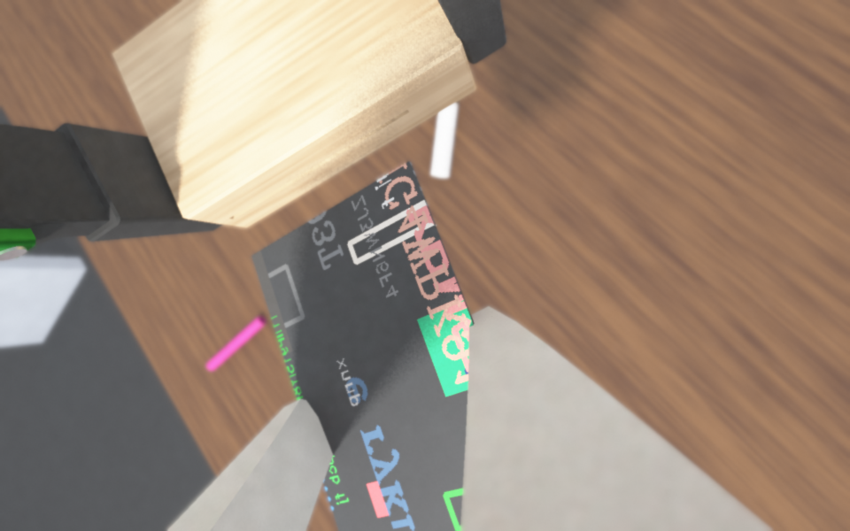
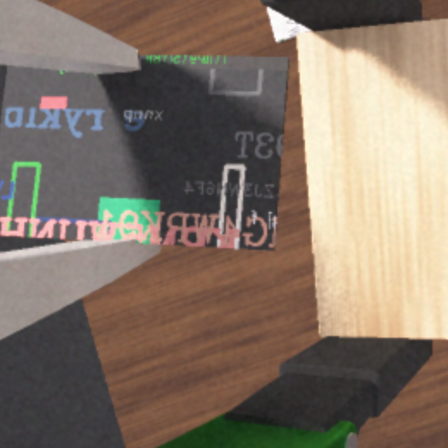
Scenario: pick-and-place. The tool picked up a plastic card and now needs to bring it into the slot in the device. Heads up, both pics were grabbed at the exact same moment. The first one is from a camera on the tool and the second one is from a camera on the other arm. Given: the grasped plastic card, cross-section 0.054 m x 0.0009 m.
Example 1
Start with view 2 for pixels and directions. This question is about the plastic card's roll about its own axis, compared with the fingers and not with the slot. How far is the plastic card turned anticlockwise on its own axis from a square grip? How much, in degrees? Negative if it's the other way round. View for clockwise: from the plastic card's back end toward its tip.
13
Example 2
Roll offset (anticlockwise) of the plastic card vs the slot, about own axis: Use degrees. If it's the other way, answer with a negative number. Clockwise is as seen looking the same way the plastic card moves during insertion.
13
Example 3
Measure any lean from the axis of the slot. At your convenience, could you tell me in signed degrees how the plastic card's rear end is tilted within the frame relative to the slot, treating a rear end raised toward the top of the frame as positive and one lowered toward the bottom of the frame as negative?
+5°
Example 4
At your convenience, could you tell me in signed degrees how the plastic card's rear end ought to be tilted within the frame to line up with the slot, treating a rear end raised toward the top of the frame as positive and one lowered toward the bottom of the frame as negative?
-5°
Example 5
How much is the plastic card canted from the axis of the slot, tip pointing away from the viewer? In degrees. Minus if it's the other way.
4
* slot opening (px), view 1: (315,167)
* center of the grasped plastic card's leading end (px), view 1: (323,212)
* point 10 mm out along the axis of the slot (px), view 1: (332,201)
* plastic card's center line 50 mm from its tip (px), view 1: (391,405)
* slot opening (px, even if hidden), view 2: (323,162)
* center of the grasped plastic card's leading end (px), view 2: (282,152)
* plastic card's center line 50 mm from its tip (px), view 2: (113,146)
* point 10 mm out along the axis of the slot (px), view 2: (289,163)
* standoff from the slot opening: 11.5 mm
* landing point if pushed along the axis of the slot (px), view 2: (321,150)
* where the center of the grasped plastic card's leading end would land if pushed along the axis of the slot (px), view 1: (304,172)
